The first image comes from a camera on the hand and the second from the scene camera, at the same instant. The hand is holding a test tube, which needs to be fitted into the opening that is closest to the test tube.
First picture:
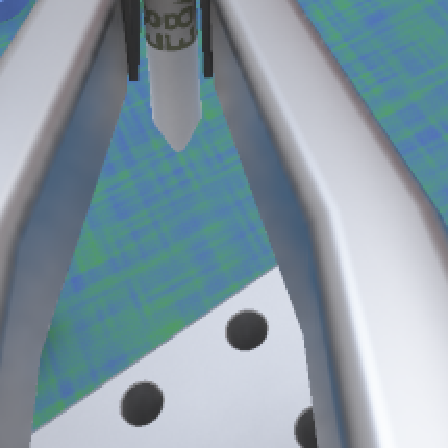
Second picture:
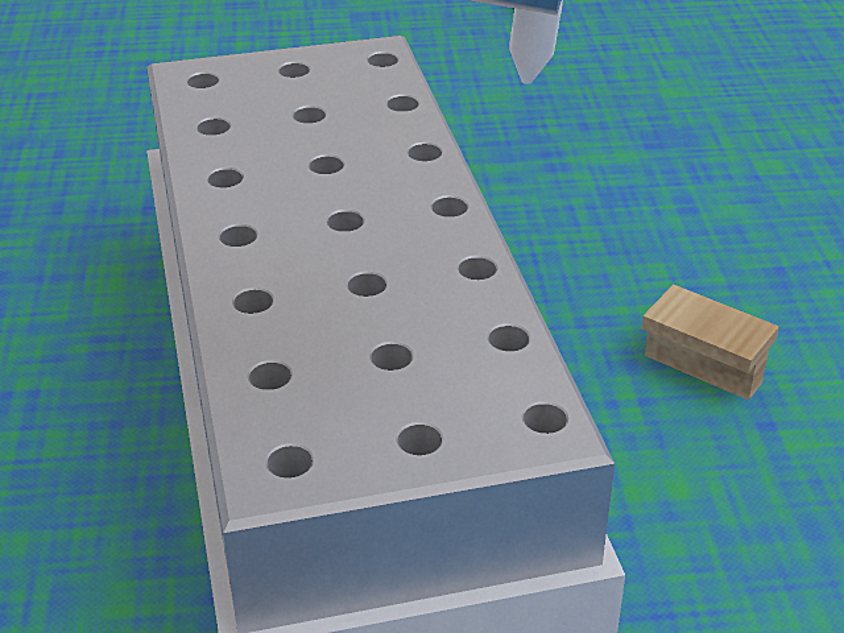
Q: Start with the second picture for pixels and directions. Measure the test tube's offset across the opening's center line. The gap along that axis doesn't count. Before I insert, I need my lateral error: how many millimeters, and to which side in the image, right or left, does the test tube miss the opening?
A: 1.1 mm, right
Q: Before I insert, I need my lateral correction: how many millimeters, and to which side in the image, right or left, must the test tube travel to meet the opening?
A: 1.1 mm, left
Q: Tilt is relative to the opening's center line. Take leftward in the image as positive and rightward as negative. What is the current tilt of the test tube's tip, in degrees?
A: 4.6°
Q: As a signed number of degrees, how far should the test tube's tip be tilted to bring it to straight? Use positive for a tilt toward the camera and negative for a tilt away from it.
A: +11.1°
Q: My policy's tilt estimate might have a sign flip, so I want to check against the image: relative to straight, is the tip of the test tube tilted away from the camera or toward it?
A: The tip is tilted away from the camera.
